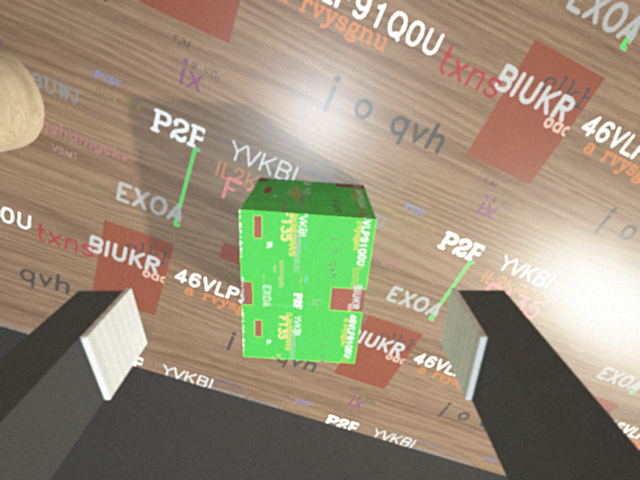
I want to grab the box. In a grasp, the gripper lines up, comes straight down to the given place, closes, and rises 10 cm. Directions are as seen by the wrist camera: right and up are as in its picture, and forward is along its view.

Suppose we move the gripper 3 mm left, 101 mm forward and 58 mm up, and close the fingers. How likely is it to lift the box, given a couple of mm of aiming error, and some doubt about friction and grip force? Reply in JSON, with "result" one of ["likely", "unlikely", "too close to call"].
{"result": "too close to call"}

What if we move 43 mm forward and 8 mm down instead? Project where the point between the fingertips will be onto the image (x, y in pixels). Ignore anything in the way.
(300, 313)

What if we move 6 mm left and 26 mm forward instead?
(281, 301)

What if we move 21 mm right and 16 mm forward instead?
(353, 306)

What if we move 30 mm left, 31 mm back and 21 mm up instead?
(140, 249)

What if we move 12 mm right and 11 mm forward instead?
(328, 309)

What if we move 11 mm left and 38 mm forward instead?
(271, 296)
